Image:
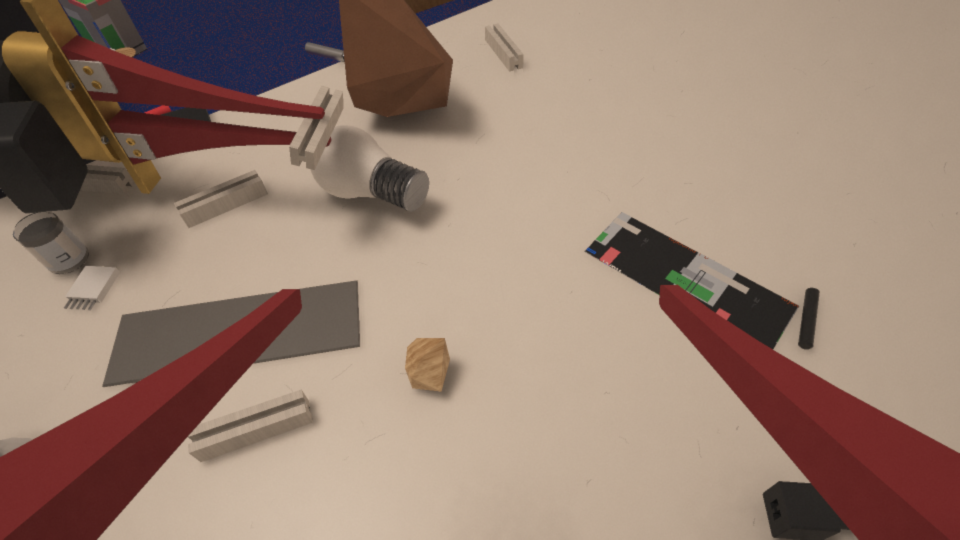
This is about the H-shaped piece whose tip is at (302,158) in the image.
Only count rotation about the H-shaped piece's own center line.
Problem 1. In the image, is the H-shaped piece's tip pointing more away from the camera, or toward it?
toward
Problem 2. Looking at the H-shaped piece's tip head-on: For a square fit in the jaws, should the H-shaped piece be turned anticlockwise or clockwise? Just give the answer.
anticlockwise
